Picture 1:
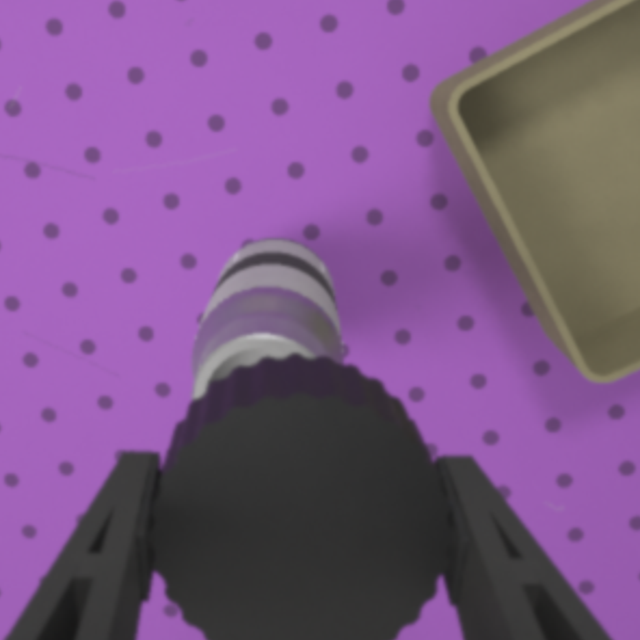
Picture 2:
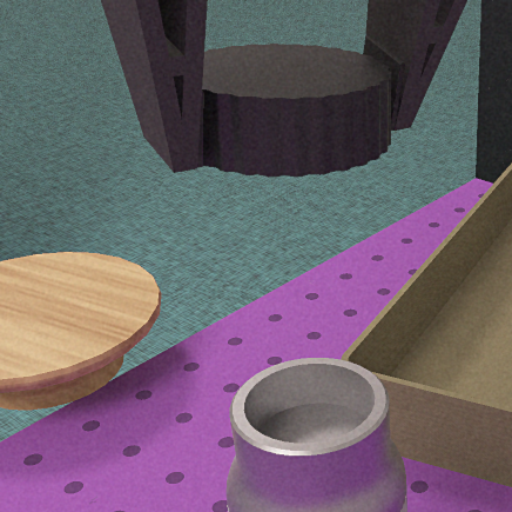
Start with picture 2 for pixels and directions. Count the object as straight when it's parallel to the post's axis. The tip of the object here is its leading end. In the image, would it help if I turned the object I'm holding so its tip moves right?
Yes
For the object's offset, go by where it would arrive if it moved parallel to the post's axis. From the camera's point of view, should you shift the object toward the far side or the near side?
The near side
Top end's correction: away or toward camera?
toward
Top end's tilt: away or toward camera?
away
